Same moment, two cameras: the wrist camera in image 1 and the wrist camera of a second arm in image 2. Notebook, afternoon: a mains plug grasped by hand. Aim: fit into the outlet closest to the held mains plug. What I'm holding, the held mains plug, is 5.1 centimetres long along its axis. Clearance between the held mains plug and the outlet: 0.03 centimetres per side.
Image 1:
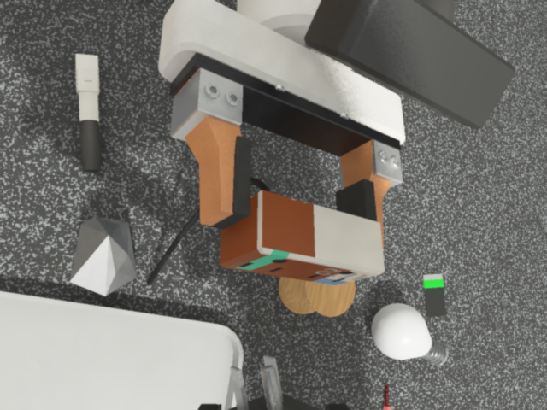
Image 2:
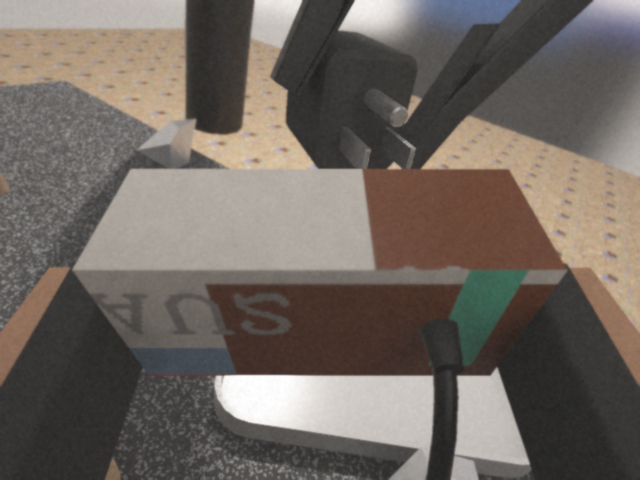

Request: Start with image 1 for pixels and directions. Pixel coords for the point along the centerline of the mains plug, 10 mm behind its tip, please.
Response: [264, 395]
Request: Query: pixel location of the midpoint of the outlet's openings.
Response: [269, 264]
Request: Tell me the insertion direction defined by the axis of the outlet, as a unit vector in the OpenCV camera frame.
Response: [0.00, -0.93, 0.37]
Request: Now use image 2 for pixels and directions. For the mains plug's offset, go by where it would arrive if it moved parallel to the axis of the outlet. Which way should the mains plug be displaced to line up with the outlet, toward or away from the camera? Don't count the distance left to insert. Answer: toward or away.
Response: toward
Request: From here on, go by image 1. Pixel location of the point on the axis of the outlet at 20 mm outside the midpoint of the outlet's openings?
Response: [269, 323]
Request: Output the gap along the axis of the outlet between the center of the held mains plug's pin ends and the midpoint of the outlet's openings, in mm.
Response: 33 mm
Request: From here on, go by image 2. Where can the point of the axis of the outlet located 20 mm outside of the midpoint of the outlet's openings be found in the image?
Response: [397, 159]
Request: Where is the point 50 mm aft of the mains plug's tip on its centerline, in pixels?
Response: [324, 84]
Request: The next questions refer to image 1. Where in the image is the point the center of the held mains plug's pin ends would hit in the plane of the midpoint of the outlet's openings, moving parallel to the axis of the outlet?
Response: [260, 265]
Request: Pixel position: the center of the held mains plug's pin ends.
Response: [259, 364]
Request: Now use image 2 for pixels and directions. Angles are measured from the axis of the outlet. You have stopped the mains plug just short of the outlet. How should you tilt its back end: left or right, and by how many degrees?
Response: Right, 21°
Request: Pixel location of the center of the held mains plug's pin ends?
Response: [394, 141]
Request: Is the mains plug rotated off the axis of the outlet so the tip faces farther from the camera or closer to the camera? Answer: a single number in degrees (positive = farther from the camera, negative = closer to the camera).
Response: -1
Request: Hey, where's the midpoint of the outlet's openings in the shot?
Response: [413, 224]
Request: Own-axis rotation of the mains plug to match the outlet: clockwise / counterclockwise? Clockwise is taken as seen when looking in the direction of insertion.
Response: clockwise
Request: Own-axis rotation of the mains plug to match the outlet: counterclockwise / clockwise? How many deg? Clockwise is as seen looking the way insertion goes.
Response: clockwise, 9 degrees
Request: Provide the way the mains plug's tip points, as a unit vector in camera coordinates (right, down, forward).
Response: [0.33, 0.58, -0.75]
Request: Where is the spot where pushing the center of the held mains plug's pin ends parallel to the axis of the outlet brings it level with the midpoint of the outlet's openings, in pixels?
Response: [418, 238]
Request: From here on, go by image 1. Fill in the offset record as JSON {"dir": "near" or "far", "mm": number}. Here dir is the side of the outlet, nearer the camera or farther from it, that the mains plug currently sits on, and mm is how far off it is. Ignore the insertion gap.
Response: {"dir": "far", "mm": 2}
